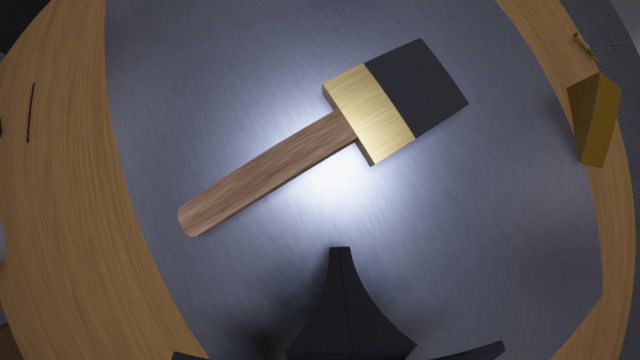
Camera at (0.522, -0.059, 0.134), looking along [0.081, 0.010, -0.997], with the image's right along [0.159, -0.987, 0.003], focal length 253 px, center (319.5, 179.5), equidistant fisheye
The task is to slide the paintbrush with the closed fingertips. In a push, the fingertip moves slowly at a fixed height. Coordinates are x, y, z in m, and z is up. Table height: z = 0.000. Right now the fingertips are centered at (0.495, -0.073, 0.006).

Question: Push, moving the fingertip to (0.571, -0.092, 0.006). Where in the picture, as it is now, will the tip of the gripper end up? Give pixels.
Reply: (393, 120)

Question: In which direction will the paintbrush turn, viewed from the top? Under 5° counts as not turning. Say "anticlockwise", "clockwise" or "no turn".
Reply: anticlockwise
